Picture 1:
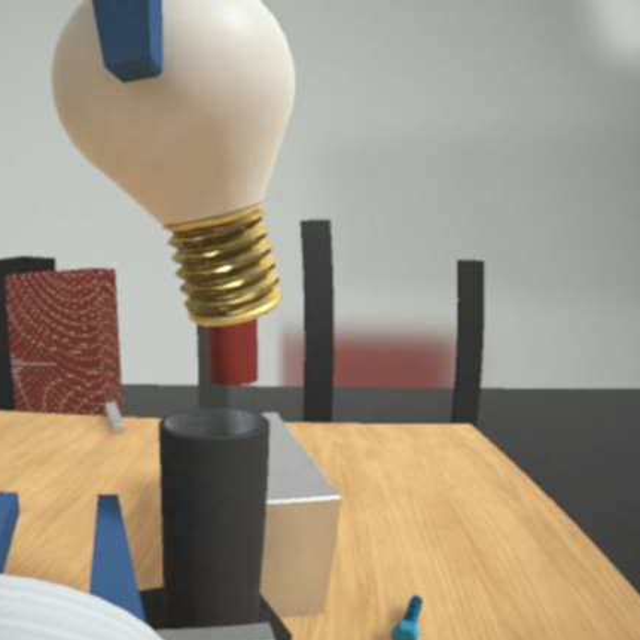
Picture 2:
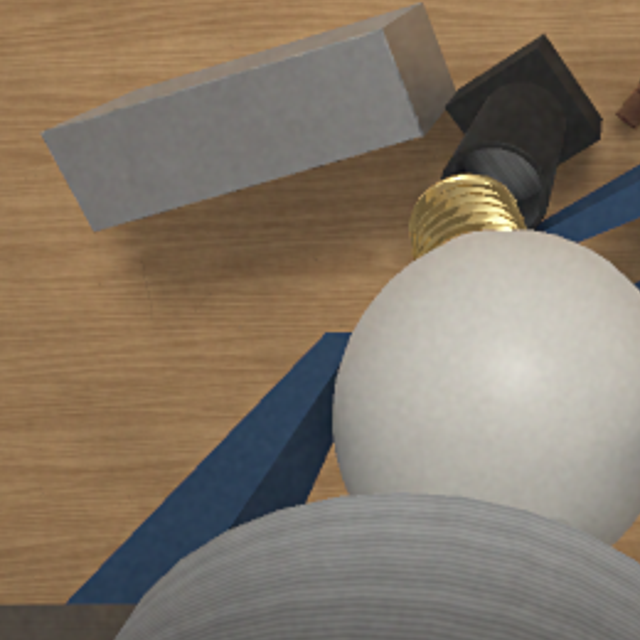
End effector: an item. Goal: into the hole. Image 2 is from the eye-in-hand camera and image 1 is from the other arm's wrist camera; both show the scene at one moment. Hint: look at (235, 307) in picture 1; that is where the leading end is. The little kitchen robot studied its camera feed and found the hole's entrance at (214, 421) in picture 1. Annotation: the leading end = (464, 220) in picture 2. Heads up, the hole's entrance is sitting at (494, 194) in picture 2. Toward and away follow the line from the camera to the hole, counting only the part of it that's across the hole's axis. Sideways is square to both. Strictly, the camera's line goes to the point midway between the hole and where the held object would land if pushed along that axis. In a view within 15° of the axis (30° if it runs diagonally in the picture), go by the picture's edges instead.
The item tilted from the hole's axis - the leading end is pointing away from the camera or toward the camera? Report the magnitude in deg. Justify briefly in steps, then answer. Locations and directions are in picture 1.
If it were straight, the item would be seen about 87° from end-on
It's seen about 71° from end-on
Its tail end leans 87 - 71 = 16° toward the camera, so its leading end points away from the camera
Answer: away, 16°

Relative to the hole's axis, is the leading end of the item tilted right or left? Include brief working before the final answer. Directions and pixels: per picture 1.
Leading end at (235, 307)
50 mm back along its center line: (184, 115)
If it were straight, that would be at (222, 120)
The difference has a component of 37.4 px left
At about 3.99 px/mm, that's 37.4 / 3.99 = 9.4 mm
Its tail end leans asin(9.4 / 50) = 11° that way, so its leading end points right
Answer: right

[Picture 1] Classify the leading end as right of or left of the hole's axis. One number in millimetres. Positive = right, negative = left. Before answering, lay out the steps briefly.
Leading end at (235, 307), hole at (214, 421)
Gap along the axis ≈ 30.0 mm
Pushed straight in, it lands at (236, 419)
Its miss has a component of 22.7 px right
Scale that way ≈ 3.71 px/mm
Offset = 22.7 / 3.71 = 6.1 mm
Answer: +6.1

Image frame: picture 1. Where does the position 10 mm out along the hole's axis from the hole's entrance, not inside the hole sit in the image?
(213, 384)

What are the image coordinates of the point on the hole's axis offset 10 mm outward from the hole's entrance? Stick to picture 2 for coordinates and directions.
(488, 209)

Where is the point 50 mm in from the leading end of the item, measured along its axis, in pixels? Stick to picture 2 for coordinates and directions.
(500, 361)

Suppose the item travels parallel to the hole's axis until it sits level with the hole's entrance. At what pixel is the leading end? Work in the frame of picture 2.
(485, 174)
